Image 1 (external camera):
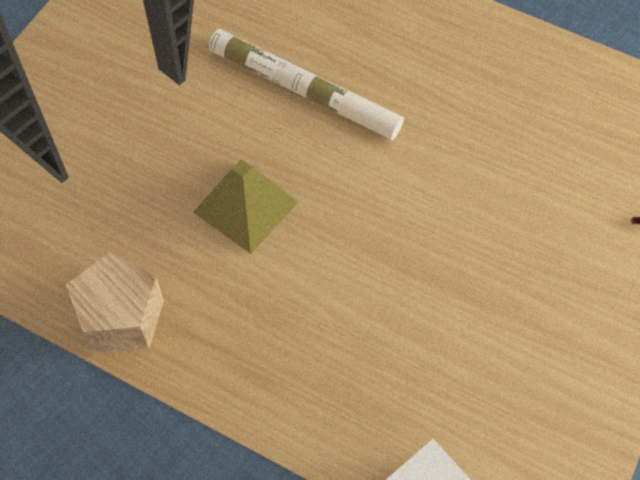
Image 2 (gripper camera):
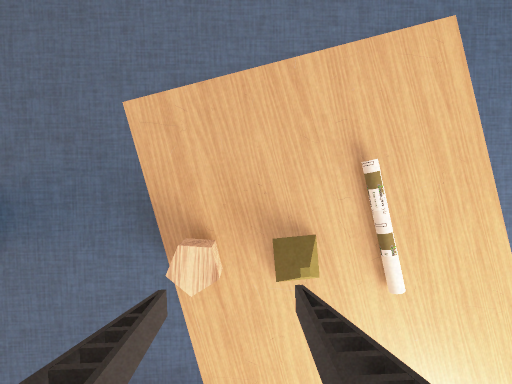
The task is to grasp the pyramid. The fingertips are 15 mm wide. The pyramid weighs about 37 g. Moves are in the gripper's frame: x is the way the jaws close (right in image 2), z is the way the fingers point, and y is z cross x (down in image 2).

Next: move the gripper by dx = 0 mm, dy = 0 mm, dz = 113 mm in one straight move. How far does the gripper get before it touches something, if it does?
About 107 mm

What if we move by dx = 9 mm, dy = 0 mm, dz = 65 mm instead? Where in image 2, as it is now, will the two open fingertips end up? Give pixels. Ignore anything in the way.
(203, 266) and (292, 263)

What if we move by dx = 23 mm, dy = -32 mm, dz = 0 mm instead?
(208, 243) and (336, 239)
